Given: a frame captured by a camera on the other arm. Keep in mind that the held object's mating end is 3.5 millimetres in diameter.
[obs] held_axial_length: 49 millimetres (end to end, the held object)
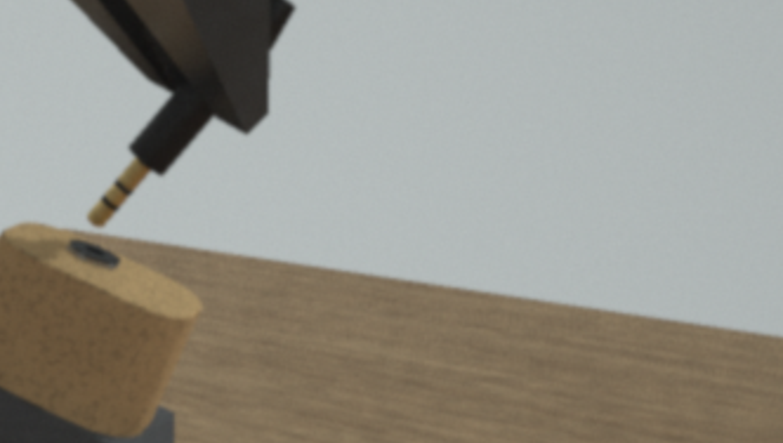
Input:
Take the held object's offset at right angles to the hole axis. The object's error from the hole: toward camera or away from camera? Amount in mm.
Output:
Away from camera, 6 mm.

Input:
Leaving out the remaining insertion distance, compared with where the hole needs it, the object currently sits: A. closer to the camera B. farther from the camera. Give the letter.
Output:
B

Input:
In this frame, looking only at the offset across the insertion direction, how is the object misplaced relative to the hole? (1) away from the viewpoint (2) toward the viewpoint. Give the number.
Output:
1

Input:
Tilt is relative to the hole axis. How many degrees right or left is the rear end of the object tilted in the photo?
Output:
17° right.

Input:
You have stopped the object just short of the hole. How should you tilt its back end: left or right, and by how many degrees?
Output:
Left, 17°

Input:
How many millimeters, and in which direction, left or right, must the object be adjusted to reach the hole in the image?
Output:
2 mm, right
